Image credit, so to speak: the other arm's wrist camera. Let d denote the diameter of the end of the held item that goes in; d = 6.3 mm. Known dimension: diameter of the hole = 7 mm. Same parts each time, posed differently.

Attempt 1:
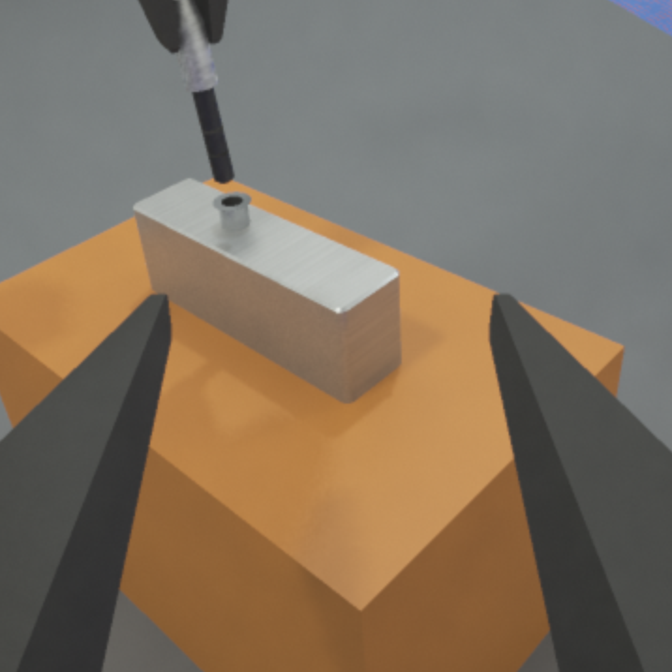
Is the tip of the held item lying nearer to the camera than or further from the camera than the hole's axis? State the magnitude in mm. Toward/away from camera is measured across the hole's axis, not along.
Nearer, 6.9 mm
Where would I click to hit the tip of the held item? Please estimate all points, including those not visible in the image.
(225, 180)
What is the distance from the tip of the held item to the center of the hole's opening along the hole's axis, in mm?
11.1 mm

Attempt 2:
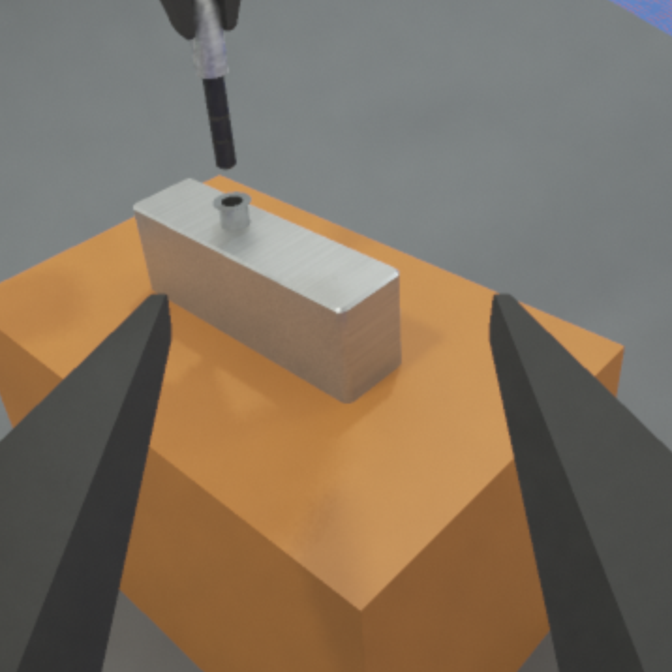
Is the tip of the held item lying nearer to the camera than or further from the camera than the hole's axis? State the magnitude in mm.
0.0 mm
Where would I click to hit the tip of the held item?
(226, 166)
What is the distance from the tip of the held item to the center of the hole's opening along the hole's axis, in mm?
12.2 mm

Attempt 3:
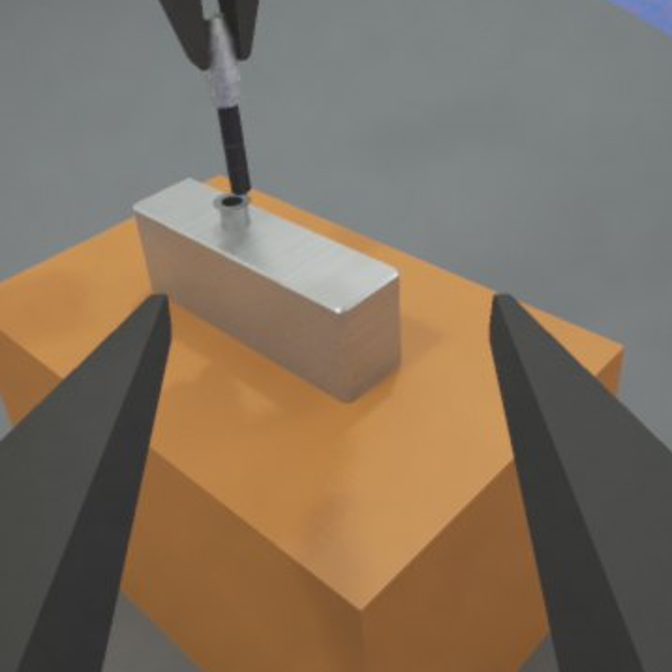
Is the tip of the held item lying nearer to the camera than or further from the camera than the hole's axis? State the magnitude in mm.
Nearer, 3.2 mm
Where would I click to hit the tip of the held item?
(241, 192)
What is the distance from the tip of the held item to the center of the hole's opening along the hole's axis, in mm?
4.5 mm

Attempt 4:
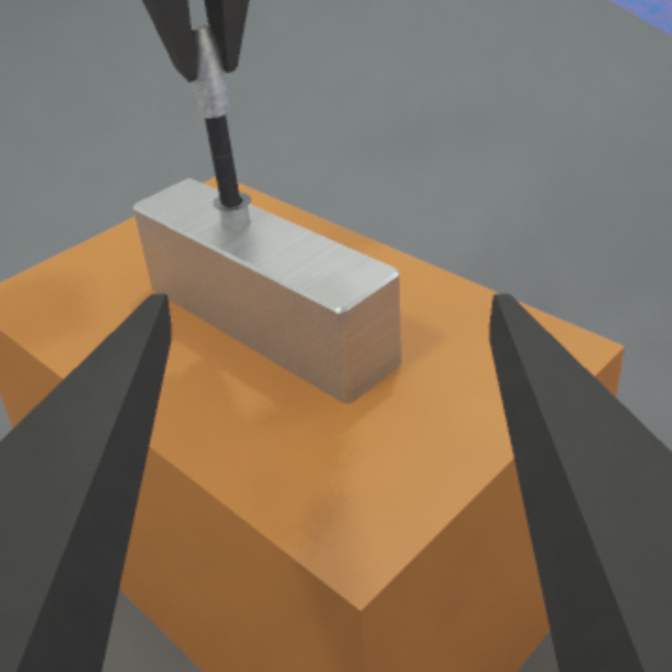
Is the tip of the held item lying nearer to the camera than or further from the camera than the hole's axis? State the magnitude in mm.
Nearer, 3.7 mm
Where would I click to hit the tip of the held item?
(231, 204)
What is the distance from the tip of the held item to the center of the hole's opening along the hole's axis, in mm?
1.1 mm

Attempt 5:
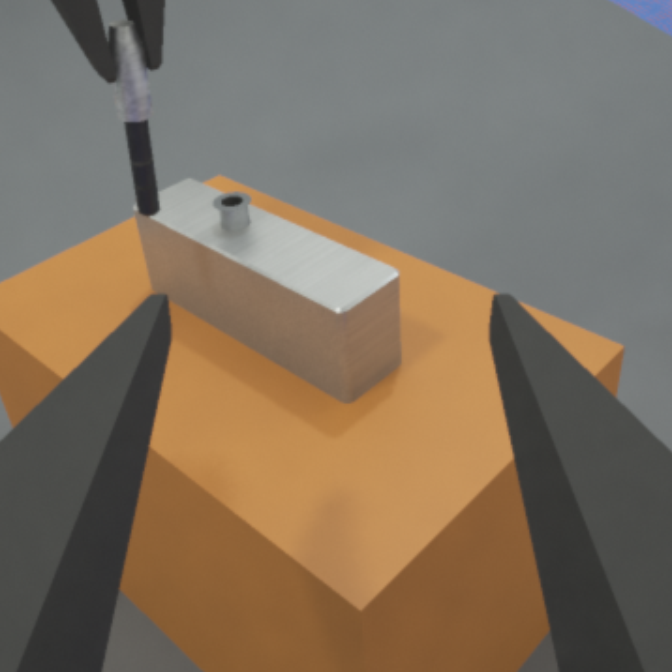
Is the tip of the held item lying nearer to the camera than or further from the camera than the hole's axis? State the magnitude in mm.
Nearer, 16.1 mm
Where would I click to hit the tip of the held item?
(149, 212)
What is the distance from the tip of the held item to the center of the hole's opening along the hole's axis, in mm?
9.4 mm
